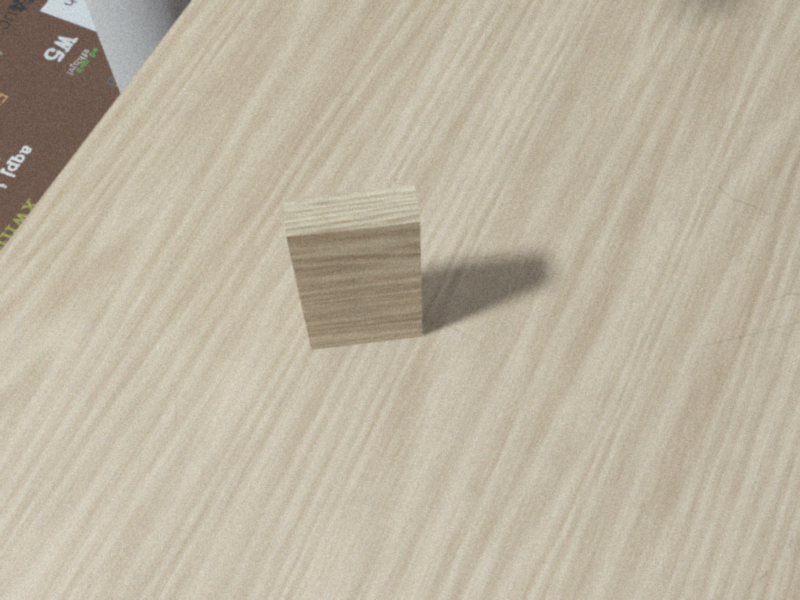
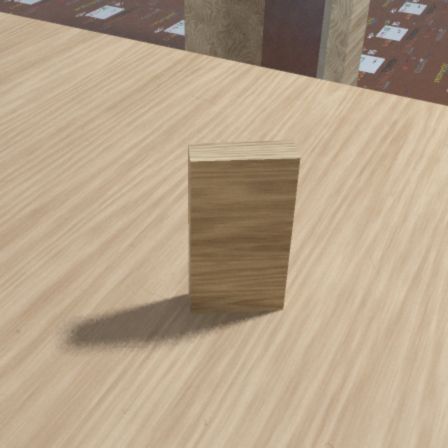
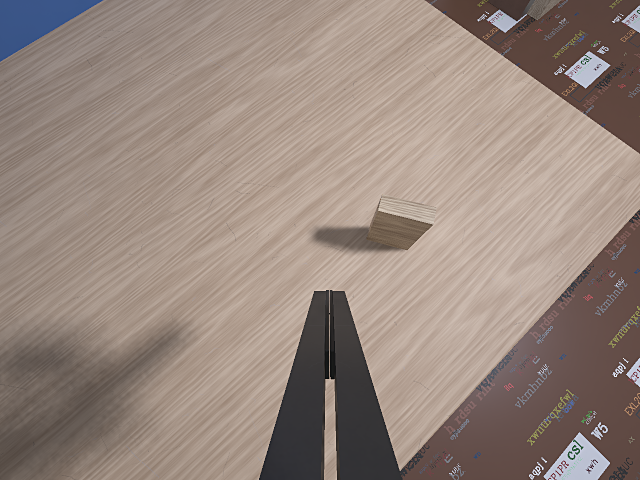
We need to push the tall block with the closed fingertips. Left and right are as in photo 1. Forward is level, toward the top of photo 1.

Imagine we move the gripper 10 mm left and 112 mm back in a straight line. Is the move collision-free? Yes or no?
Yes
